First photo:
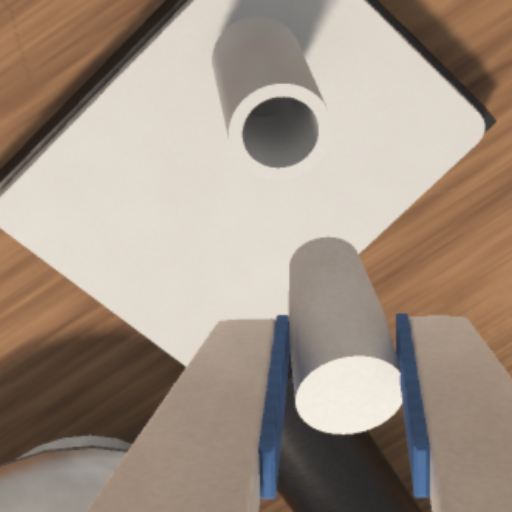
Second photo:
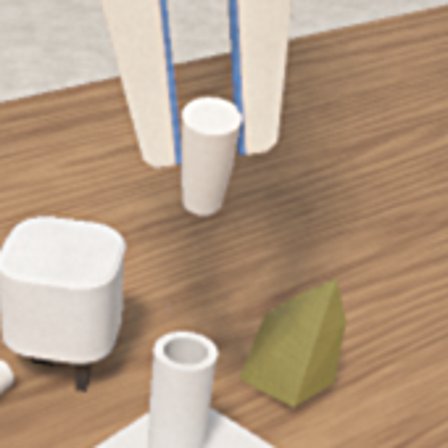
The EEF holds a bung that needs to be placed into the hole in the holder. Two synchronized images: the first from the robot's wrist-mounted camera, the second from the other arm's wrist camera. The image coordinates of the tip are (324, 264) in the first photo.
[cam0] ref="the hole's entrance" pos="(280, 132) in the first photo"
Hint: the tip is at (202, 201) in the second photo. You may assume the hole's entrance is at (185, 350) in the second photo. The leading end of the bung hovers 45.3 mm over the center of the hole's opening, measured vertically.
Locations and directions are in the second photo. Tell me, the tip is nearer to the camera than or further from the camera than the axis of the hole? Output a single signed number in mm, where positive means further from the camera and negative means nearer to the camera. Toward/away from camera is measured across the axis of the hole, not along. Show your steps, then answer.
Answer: The second photo: tip at (202, 201), hole at (185, 350)
The first photo: tip at (324, 264), hole at (280, 132)
Let g be the gap along the axis, d the offset away from the second photo's camera, and s the offset to the right in the second photo
s ≈ 0.0 mm
In the second photo it looks 36.7 mm out along the axis: 0.81 g + 0.59 d = 36.7
In the first photo it looks 18.7 mm out along the axis: 0.41 g - 0.83 d + 0.38 s = 18.7
Solving: g = 45.4 mm, d = -0.1 mm
Final answer: -0.1
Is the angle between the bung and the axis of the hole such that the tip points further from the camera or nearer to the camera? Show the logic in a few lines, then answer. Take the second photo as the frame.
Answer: If it were straight, the bung would be seen about 63° from end-on
It's seen about 51° from end-on
Its rear end leans 63 - 51 = 12° nearer to the camera, so its tip points further from the camera
Final answer: Further
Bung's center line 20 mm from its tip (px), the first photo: (346, 374)
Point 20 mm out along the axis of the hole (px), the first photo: (297, 183)
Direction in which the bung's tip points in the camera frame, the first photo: [-0.12, -0.56, 0.82]
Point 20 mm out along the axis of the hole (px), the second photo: (192, 290)
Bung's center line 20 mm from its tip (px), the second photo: (210, 129)
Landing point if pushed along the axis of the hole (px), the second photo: (185, 350)
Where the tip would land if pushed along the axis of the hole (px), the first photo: (281, 132)
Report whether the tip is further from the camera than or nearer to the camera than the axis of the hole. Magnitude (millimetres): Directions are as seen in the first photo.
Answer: 0.0 mm
